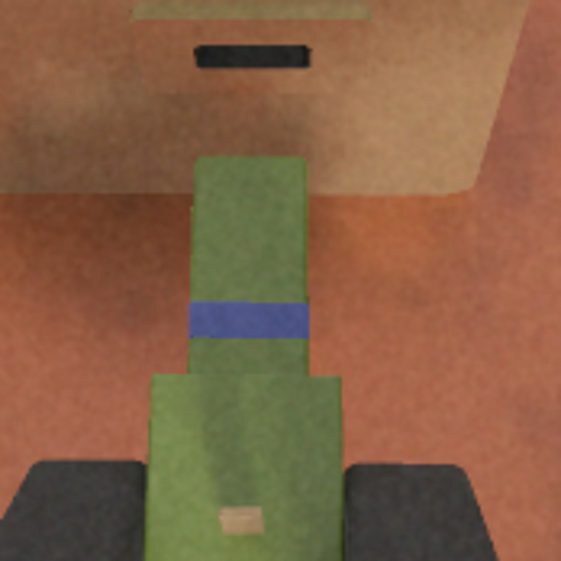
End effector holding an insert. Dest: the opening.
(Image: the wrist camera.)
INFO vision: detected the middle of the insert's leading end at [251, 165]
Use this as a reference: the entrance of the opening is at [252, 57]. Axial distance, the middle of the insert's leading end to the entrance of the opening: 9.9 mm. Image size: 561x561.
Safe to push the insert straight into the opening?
Yes. It's lined up and straight, so slide it straight in.

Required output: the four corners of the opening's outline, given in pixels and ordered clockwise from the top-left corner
[195, 46], [309, 46], [309, 69], [198, 68]

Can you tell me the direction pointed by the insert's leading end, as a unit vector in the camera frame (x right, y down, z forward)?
[0.02, -0.89, 0.46]

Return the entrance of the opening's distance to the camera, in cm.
12.8 cm

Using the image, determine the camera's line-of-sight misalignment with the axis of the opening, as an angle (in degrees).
64

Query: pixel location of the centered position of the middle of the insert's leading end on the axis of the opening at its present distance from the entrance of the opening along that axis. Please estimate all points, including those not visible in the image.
[251, 165]
